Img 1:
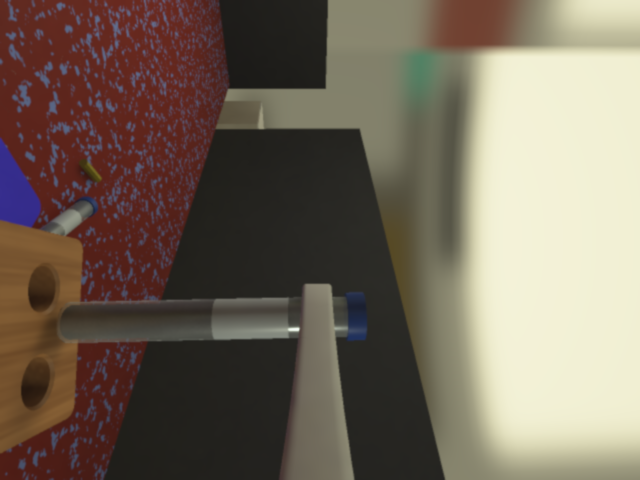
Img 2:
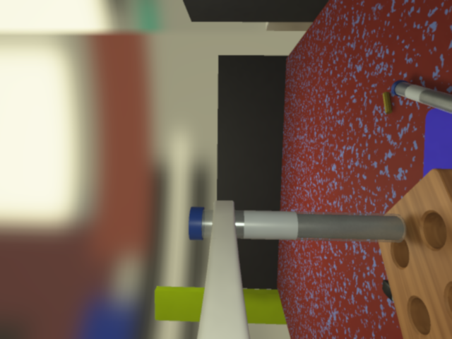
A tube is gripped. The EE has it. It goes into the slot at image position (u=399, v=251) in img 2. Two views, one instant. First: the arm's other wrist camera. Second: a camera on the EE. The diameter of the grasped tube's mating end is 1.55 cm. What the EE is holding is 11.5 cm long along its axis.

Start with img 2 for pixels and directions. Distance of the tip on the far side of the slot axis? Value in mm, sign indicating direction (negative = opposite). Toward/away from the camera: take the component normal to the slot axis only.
-8.8
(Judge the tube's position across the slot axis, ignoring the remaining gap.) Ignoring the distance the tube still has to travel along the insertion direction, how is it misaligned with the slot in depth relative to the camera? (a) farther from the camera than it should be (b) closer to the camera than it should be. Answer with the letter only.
b
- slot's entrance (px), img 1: (45, 288)
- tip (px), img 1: (66, 322)
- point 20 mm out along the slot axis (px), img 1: (100, 287)
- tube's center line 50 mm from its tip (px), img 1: (197, 319)
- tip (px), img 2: (399, 228)
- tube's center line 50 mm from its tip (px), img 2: (307, 225)
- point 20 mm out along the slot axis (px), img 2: (363, 251)
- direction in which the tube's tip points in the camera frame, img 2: [1.00, 0.02, -0.03]
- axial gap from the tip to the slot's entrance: 3.5 mm
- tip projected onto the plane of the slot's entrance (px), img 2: (405, 228)
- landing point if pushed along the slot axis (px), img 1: (57, 322)
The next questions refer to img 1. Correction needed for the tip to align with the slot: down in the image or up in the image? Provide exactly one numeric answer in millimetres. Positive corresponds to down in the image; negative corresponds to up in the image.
-12.7
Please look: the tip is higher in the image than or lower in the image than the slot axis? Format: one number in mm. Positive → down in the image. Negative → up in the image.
12.7
